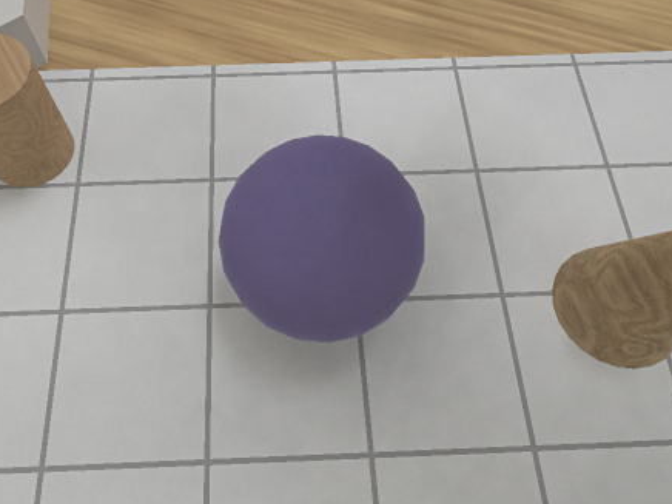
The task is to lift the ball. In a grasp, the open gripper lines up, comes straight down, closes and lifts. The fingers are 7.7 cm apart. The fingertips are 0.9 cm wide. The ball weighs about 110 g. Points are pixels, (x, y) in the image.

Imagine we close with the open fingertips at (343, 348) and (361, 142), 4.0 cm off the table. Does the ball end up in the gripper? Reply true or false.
true
